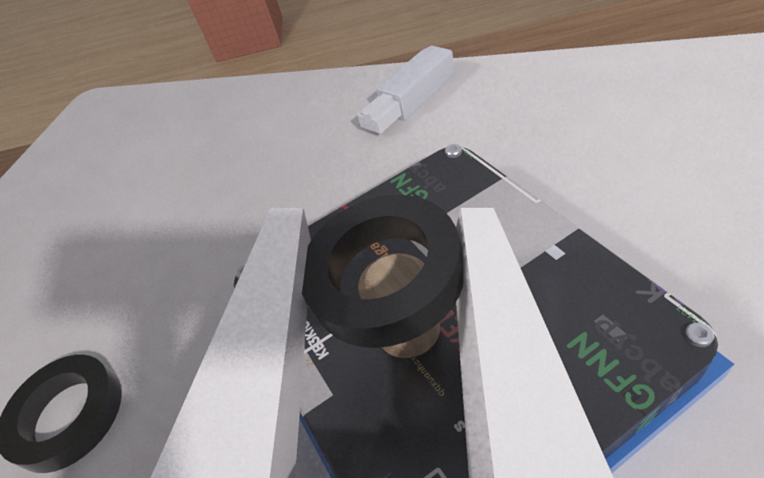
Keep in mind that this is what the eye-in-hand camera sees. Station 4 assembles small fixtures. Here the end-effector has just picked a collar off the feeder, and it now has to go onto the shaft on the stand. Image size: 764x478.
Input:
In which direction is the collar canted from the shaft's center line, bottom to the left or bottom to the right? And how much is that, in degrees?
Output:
5° right

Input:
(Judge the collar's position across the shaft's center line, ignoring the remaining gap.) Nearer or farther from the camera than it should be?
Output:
nearer

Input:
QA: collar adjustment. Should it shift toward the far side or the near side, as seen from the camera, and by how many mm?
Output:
Far side, 3.8 mm

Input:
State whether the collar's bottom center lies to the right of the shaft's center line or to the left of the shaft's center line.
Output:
Left

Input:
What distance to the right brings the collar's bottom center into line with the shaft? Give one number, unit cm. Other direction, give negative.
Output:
+0.12

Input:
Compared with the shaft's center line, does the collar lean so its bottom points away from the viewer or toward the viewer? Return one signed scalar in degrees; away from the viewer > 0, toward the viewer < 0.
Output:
-1

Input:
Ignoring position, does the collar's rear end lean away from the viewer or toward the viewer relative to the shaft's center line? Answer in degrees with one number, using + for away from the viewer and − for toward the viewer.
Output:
+1
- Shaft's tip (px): (392, 277)
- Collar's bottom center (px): (387, 277)
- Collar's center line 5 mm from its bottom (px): (380, 263)
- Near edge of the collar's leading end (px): (406, 342)
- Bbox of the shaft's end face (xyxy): [365, 254, 420, 300]
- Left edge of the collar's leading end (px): (313, 304)
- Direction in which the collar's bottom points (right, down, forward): [0.28, 0.63, 0.72]
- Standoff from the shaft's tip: 0.54 cm
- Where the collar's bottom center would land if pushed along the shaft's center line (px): (391, 291)
